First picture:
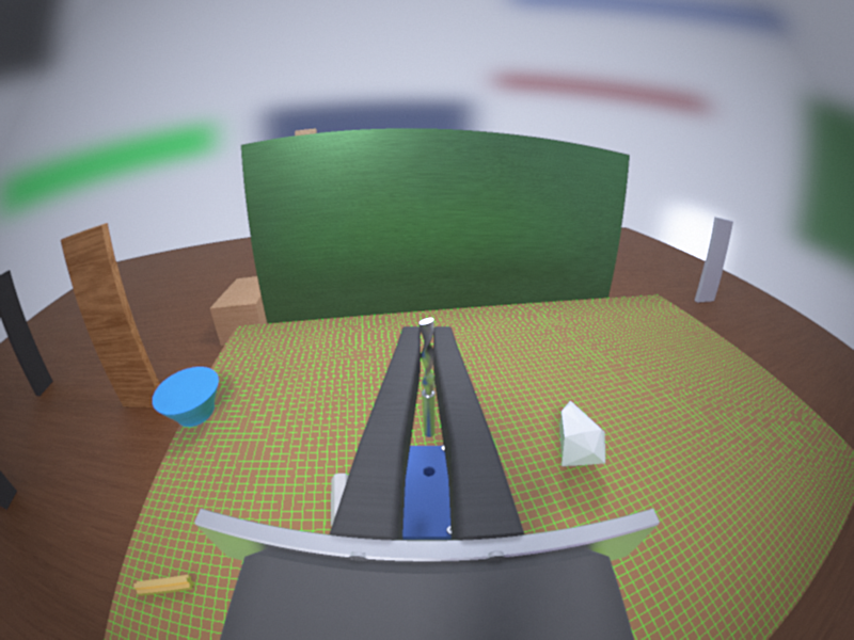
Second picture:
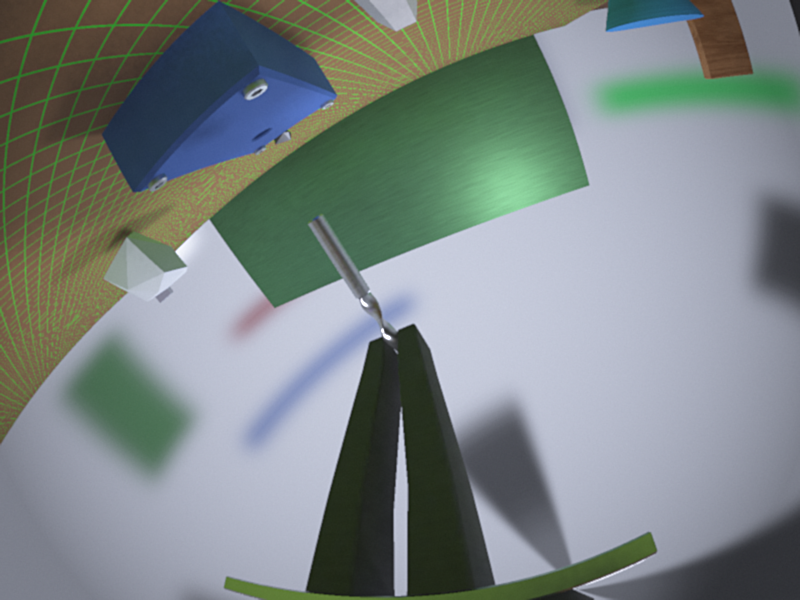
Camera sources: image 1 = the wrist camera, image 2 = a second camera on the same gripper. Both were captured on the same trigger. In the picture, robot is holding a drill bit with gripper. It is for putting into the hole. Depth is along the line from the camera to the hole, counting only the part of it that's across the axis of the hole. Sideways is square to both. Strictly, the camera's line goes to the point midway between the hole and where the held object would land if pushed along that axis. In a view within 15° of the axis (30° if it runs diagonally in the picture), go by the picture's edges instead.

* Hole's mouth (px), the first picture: (429, 471)
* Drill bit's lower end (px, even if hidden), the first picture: (429, 433)
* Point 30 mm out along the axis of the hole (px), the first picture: (429, 446)
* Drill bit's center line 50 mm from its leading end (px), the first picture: (427, 381)
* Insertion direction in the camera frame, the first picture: [0.00, 0.89, 0.46]
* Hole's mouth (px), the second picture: (261, 134)
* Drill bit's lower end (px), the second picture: (314, 217)
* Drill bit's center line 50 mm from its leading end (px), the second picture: (373, 309)
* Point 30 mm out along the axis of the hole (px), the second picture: (297, 192)
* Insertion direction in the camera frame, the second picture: [-0.46, -0.76, -0.46]
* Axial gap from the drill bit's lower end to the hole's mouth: 43.4 mm
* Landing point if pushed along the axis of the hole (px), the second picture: (262, 134)
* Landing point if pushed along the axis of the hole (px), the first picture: (429, 470)
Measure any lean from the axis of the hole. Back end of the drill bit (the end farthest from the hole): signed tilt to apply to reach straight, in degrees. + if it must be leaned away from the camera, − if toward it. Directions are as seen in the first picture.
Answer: 6°
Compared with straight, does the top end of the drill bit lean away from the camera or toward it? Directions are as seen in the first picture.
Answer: toward
